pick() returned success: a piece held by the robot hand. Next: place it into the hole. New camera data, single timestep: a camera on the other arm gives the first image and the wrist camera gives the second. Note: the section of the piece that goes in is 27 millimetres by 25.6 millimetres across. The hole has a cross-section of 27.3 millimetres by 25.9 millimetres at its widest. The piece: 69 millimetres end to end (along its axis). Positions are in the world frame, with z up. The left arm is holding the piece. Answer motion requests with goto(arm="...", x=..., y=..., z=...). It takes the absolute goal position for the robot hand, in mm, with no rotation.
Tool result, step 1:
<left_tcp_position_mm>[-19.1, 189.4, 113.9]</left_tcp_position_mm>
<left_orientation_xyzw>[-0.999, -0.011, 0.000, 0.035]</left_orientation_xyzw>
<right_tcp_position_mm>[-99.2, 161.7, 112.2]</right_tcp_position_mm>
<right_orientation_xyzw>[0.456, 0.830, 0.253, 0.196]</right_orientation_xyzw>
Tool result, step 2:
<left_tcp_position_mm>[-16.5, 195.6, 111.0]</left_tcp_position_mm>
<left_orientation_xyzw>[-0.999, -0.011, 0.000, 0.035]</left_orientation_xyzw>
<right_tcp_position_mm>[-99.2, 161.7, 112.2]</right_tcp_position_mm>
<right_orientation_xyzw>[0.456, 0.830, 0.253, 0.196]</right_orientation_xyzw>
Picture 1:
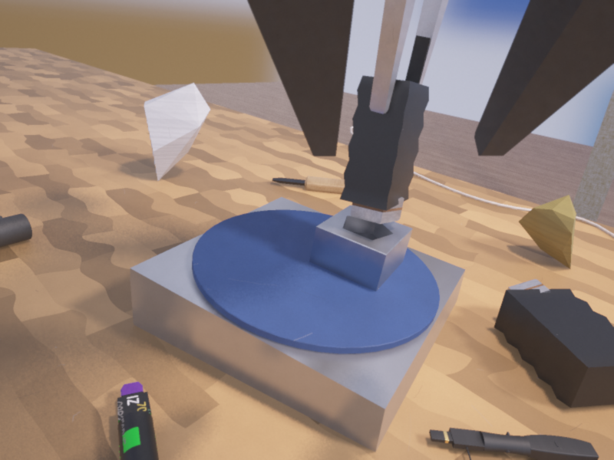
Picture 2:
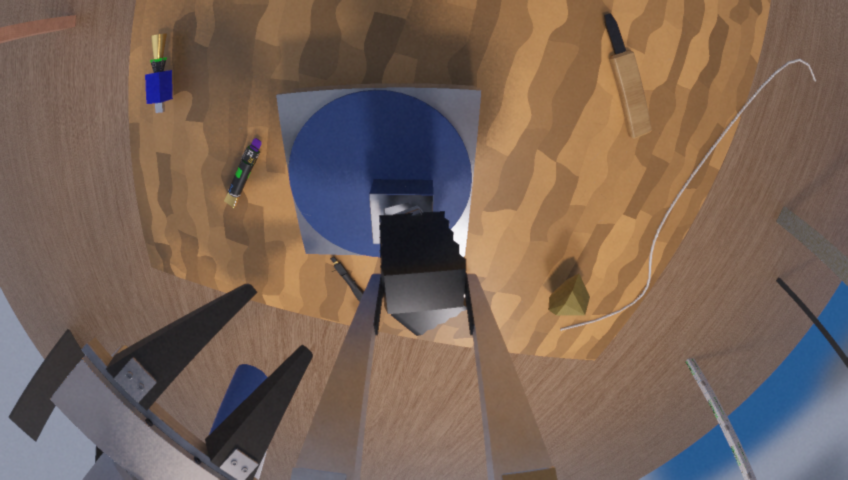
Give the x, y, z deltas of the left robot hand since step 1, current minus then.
[2.6, 6.2, -2.9]

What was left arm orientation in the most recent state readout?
[-0.999, -0.011, 0.000, 0.035]

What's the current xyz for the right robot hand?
[-99.2, 161.7, 112.2]

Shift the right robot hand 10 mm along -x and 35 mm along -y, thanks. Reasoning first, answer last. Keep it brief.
Now at [-99.2, 161.7, 112.2]
Move by [-10.0, -35.0, 0.0]
x: -99.2 - 10.0 = -109.2
y: 161.7 - 35.0 = 126.7
z: 112.2 + 0.0 = 112.2
=> goto(arm="right", x=-109.2, y=126.7, z=112.2)
